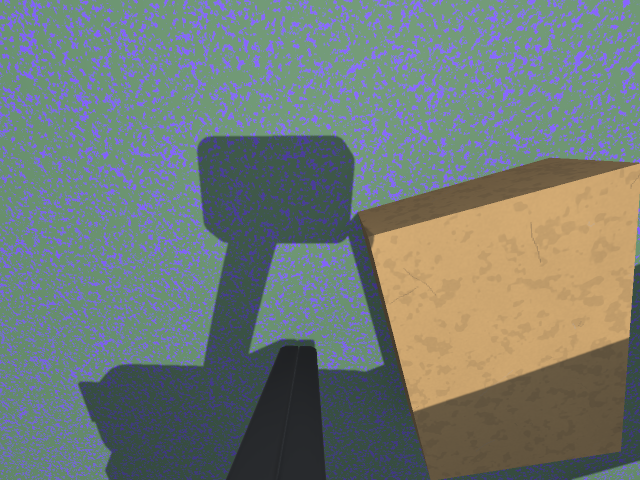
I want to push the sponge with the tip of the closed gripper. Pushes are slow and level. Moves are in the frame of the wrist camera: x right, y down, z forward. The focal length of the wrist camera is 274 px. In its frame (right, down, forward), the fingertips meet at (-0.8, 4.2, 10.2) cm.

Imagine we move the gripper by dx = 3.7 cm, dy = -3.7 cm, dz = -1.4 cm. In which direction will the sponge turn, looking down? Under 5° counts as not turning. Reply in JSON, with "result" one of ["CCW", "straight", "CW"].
{"result": "CW"}
